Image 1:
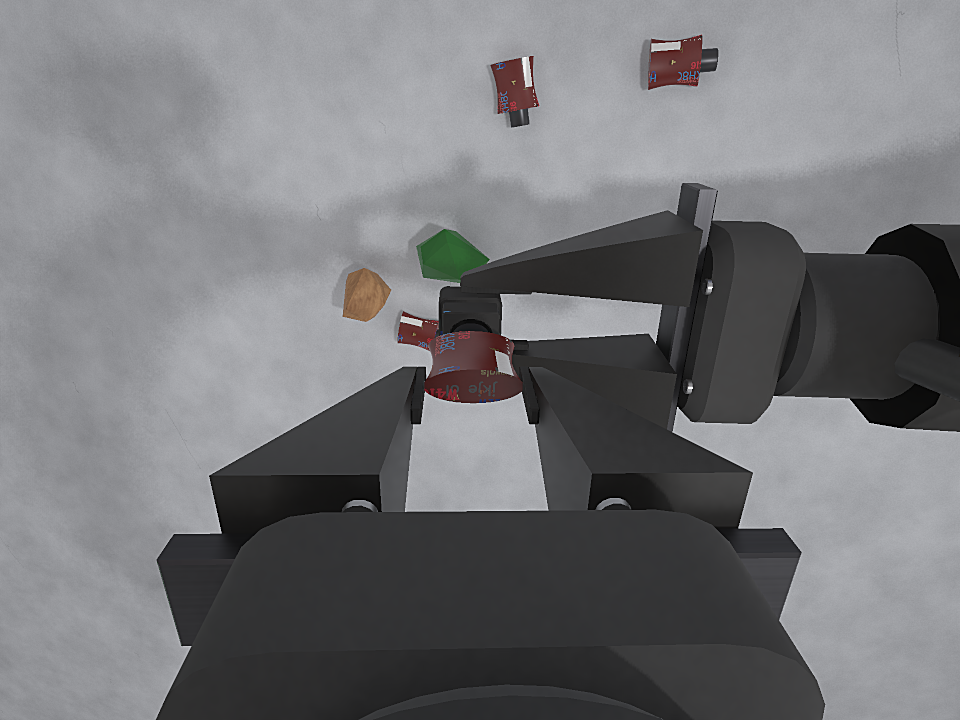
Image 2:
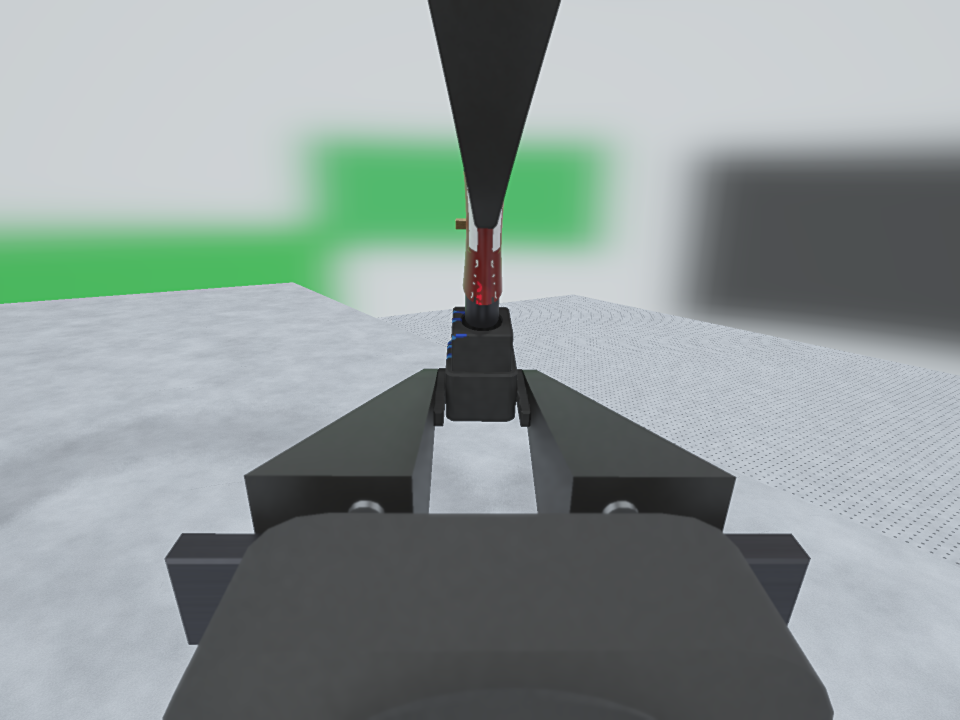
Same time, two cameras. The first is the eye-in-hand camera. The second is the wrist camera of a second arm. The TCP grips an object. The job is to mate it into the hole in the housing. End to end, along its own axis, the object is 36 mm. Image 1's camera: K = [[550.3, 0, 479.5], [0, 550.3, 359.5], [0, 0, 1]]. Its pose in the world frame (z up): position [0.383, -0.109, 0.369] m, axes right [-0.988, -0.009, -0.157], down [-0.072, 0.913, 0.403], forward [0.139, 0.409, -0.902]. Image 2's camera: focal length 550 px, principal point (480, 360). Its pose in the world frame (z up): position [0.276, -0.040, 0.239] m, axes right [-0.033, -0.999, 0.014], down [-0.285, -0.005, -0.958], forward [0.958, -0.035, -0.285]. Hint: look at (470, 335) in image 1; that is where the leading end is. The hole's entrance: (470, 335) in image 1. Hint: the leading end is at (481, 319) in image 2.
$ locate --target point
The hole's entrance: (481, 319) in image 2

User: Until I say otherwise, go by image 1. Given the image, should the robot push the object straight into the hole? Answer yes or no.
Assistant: Yes. It's lined up and straight, so slide it straight in.

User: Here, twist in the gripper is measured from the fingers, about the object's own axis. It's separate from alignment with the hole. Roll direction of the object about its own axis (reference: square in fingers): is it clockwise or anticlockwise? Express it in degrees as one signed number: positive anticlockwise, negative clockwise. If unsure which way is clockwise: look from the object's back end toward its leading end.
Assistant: 0
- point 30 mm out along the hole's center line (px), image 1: (473, 376)
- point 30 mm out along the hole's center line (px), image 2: (484, 197)
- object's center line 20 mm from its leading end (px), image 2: (483, 240)
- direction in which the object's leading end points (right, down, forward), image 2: [-0.02, 0.89, 0.46]
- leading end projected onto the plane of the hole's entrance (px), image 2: (481, 319)
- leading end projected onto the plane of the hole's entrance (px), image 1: (470, 335)
